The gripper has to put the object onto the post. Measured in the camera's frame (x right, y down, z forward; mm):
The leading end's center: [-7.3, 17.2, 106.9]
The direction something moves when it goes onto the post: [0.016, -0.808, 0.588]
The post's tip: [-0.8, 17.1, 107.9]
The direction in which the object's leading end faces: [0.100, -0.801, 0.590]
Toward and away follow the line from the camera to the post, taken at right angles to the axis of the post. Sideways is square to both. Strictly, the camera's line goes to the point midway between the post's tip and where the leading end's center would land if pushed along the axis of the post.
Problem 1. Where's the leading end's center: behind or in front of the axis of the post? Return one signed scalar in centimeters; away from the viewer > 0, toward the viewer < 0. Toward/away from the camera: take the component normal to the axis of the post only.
-0.04

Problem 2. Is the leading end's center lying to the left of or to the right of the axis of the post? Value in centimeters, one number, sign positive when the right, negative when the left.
-0.65

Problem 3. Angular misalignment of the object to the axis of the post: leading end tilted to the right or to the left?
Right
